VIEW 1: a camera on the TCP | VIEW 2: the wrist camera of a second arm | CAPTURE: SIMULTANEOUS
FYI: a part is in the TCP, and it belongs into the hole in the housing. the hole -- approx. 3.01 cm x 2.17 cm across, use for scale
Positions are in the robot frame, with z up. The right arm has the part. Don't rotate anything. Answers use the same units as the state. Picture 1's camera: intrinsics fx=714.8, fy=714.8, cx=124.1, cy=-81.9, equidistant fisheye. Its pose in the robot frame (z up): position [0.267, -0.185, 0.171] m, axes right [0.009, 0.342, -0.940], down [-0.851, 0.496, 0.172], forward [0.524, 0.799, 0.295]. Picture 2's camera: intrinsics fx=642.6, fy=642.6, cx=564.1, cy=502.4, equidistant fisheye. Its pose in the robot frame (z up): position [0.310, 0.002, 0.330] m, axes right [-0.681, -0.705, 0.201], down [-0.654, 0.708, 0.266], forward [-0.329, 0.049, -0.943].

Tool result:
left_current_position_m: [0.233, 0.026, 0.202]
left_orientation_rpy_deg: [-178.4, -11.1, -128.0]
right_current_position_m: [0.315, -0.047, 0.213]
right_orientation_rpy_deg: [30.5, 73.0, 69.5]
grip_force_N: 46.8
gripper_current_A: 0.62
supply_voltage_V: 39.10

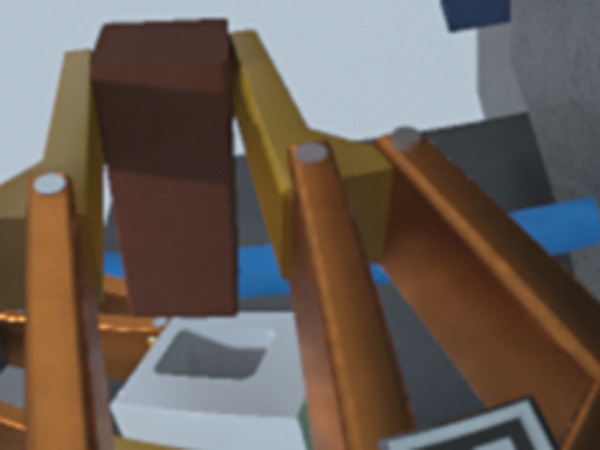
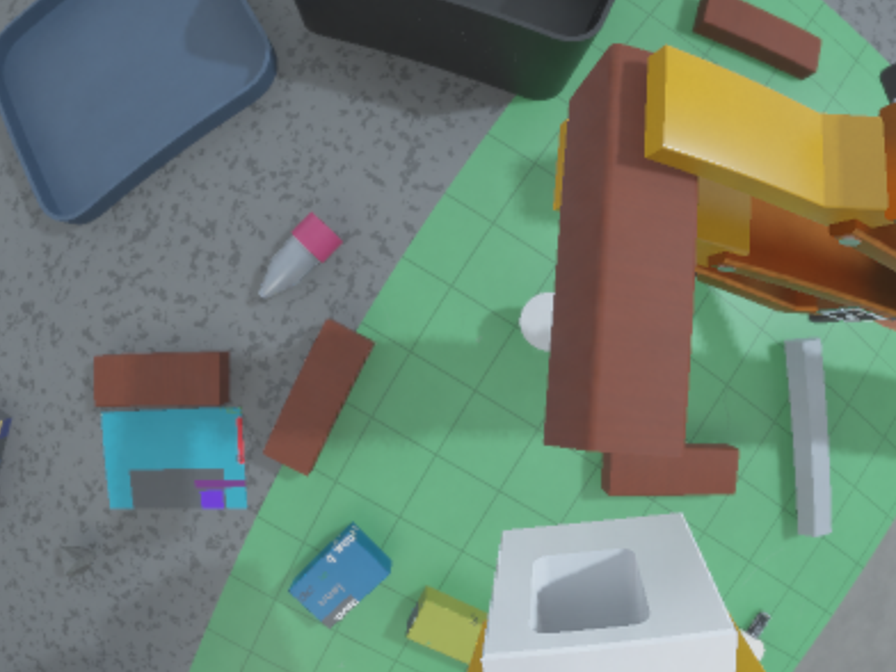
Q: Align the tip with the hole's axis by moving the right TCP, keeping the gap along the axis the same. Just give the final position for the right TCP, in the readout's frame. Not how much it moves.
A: [0.319, -0.042, 0.214]
